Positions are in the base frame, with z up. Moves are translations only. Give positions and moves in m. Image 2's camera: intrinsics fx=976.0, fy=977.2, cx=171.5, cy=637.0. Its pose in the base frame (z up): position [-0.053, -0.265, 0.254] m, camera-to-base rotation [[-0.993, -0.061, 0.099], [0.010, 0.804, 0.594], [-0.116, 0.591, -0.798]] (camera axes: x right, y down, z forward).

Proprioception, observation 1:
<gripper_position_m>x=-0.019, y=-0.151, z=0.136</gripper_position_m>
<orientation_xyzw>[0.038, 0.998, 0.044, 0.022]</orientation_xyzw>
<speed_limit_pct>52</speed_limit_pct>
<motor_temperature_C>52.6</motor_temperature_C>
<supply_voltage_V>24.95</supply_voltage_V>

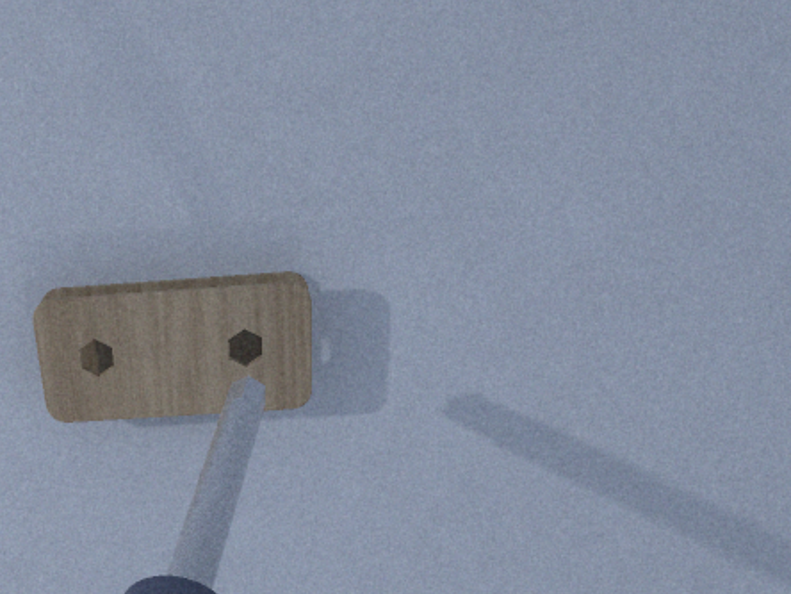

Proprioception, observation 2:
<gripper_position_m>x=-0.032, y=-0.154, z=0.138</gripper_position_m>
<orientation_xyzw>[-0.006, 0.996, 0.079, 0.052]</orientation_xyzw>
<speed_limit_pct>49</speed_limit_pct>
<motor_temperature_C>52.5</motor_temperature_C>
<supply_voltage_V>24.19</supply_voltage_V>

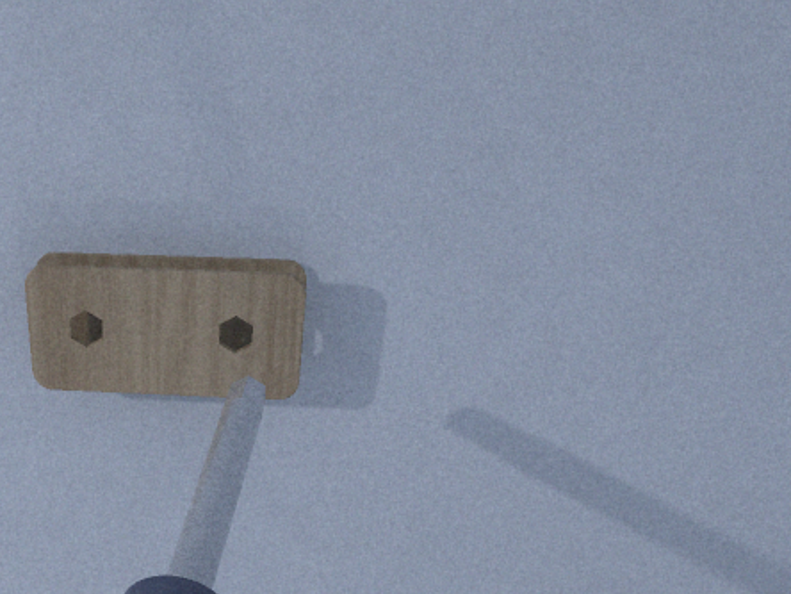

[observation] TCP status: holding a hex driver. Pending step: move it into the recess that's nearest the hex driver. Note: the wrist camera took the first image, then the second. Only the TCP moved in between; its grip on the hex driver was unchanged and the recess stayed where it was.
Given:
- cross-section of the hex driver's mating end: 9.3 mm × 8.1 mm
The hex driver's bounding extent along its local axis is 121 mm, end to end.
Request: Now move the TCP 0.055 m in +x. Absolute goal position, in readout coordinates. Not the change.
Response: x=0.023, y=-0.154, z=0.138

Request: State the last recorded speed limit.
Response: 49%

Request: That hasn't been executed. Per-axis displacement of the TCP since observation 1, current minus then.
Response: x=-0.013, y=-0.003, z=0.002

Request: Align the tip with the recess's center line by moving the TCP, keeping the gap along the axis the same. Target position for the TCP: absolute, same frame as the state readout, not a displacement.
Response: x=-0.027, y=-0.160, z=0.138
